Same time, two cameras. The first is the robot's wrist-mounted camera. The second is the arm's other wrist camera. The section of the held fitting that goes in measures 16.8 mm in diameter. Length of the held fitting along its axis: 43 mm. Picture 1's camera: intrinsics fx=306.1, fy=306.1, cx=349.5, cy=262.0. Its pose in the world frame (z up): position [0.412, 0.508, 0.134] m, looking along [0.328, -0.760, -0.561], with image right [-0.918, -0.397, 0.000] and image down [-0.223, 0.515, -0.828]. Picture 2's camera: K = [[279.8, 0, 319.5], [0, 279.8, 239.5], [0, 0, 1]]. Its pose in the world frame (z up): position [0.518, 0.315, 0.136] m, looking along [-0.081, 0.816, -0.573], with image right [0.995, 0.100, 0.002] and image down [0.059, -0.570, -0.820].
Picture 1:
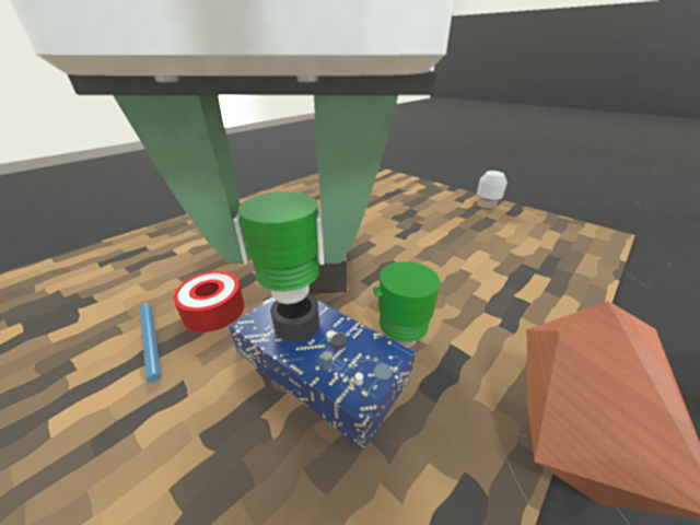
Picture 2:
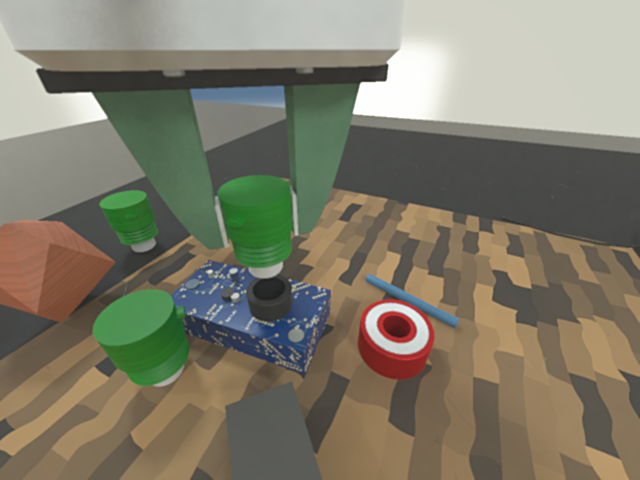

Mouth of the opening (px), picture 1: (294, 306)
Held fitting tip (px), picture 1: (290, 291)
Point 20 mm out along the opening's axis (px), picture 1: (290, 273)
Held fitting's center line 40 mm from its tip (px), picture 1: (279, 211)
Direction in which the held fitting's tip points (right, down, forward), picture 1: [0.00, 0.83, 0.56]
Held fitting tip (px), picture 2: (266, 267)
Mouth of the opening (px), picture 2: (269, 288)
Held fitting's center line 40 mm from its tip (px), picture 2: (255, 194)
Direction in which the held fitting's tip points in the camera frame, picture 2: [0.00, 0.82, 0.58]
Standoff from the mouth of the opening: 11.9 mm
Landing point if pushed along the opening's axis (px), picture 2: (268, 284)
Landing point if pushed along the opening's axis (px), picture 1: (293, 310)
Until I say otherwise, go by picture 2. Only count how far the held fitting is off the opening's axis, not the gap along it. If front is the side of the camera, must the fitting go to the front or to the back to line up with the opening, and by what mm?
To the front, 2.9 mm.
